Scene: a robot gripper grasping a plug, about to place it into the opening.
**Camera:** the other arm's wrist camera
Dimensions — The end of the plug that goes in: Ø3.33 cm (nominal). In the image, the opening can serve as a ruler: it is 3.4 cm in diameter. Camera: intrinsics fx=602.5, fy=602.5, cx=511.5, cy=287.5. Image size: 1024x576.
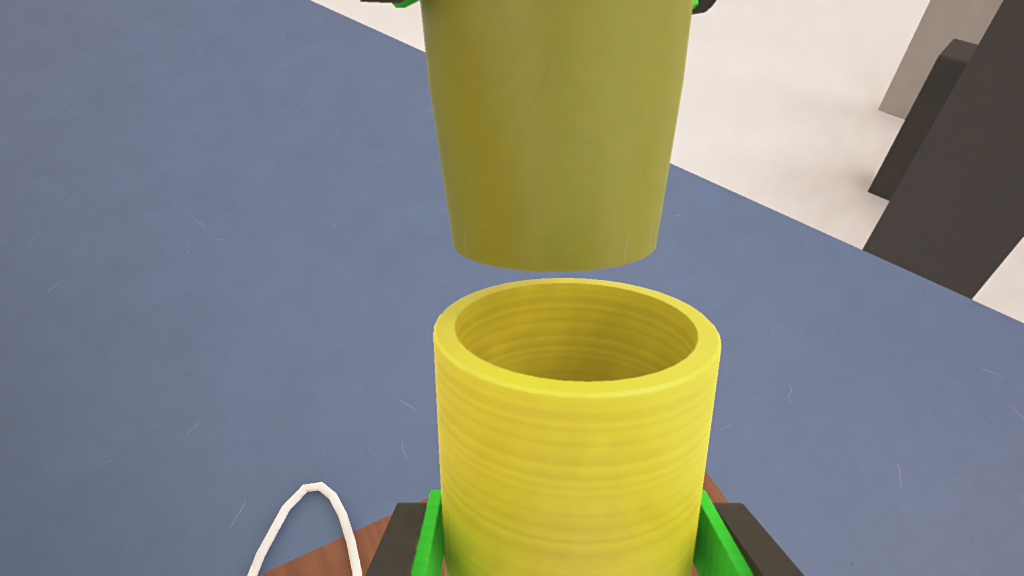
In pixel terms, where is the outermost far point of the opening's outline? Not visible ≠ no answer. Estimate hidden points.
(573, 283)

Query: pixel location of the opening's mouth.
(574, 323)

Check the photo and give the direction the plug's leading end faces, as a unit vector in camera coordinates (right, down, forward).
[0.02, 0.94, 0.34]

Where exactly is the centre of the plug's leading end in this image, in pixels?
(553, 240)

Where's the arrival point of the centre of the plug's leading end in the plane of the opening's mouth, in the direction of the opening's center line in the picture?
(551, 306)

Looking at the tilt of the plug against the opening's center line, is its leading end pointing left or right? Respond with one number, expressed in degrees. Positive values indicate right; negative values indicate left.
1

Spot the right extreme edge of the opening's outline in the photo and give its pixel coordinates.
(696, 327)

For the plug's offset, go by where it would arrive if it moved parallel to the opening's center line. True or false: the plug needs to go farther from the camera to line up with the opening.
False

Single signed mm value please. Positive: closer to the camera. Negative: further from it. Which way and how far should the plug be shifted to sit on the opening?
6

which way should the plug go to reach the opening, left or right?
right

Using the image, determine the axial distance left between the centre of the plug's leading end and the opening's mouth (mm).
10
